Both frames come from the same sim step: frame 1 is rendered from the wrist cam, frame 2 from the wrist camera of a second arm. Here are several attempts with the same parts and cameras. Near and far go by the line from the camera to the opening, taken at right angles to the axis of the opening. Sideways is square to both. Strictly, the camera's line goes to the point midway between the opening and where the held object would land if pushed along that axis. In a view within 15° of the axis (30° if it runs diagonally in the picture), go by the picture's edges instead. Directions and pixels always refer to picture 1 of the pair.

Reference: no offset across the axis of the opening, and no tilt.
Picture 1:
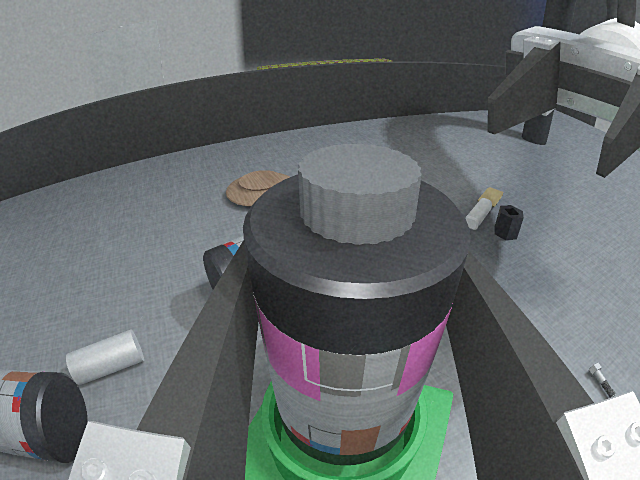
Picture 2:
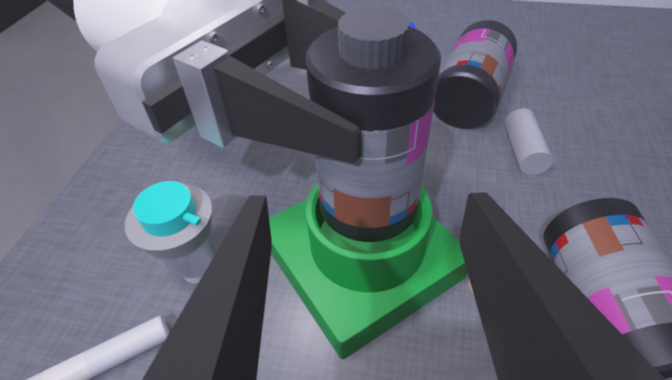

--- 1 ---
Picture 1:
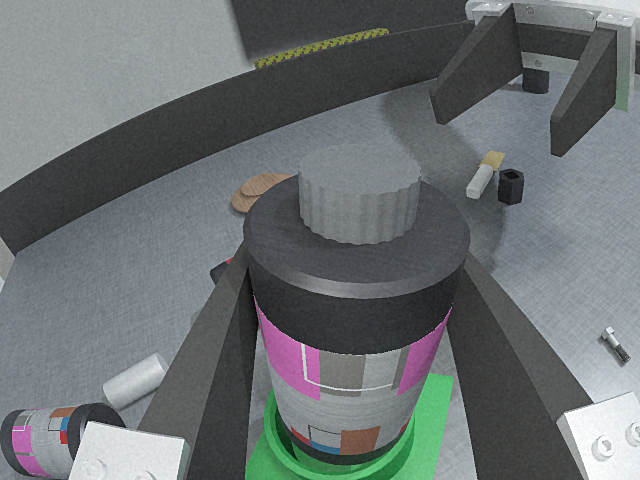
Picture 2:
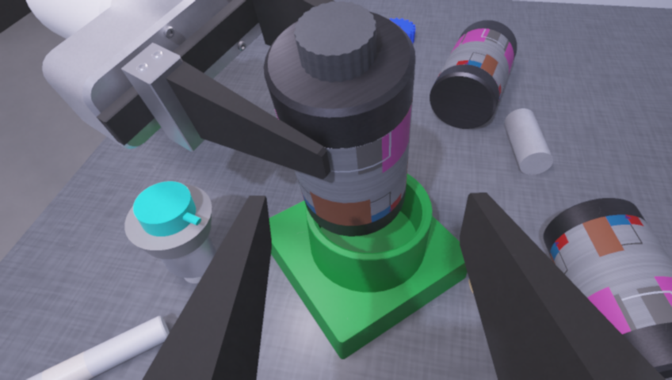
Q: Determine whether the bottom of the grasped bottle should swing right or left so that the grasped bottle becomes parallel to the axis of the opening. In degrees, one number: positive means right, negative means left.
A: 12

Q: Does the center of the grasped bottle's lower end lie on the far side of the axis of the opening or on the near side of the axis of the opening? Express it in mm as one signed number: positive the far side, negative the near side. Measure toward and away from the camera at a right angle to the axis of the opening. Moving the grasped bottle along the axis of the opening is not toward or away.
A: -7

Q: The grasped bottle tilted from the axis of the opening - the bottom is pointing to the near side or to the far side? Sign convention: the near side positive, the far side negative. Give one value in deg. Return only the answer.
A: 0
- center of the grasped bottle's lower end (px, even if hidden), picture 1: [345, 407]

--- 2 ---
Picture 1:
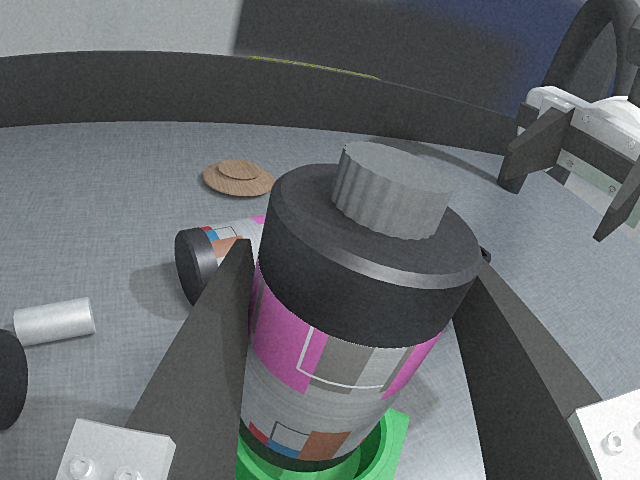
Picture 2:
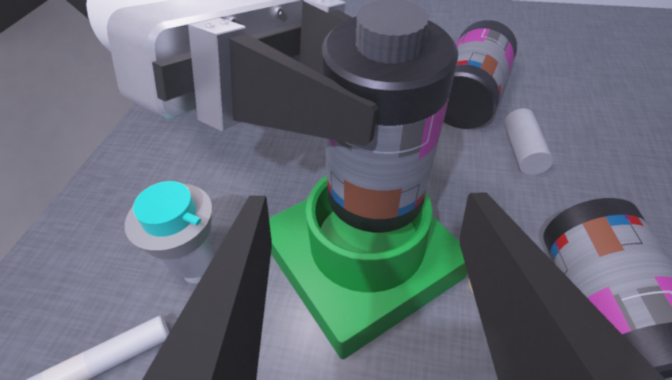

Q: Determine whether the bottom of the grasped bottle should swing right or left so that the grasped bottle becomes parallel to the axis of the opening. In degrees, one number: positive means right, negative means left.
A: 0

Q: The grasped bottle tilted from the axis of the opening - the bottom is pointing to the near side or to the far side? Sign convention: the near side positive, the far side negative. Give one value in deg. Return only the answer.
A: 3
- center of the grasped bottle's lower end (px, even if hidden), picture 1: [299, 413]

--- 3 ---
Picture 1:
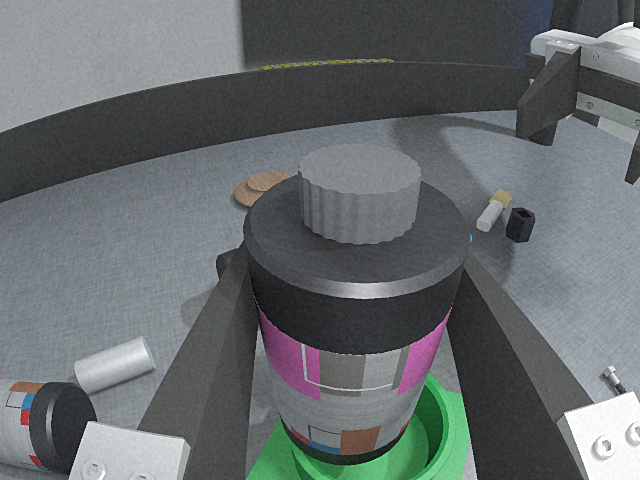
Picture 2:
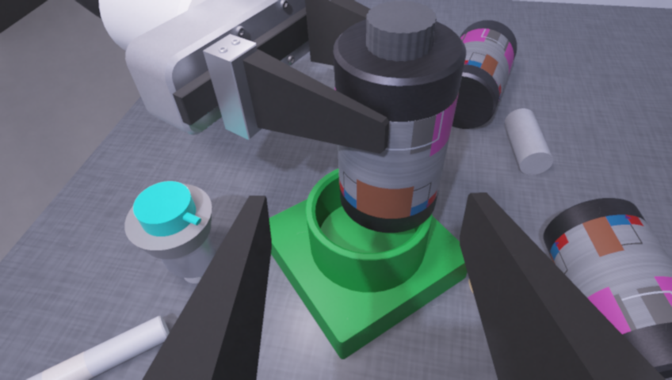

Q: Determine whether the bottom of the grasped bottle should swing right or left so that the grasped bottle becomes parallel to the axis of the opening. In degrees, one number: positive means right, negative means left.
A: 0

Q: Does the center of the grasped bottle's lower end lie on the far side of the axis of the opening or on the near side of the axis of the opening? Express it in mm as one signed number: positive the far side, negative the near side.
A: 3

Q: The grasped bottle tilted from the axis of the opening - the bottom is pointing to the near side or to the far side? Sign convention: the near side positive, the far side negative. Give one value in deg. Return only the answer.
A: 0
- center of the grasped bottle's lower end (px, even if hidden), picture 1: [345, 407]

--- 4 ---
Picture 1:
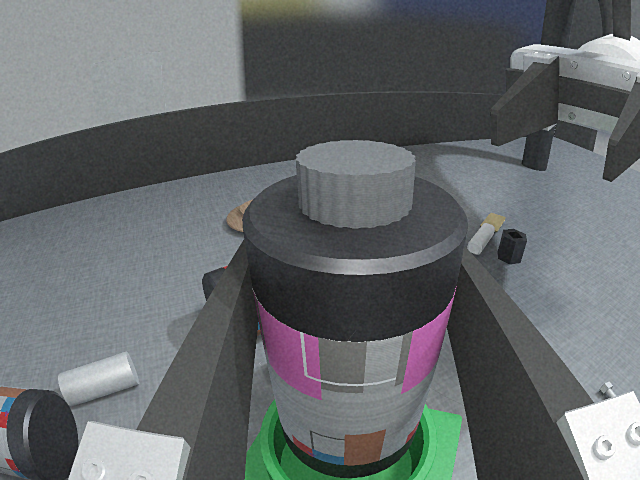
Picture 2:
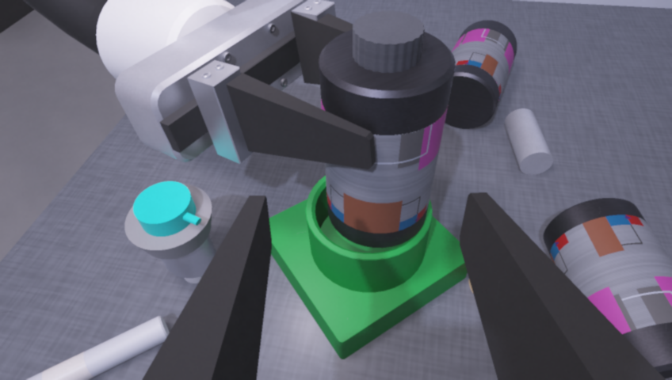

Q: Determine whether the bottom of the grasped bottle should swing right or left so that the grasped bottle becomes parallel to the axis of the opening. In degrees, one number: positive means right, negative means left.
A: -1

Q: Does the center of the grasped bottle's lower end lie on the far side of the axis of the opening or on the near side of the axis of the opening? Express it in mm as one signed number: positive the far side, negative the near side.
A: 6

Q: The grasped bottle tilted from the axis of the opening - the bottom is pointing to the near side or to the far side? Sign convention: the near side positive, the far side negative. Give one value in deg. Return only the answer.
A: 0
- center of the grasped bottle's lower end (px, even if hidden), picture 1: [349, 420]
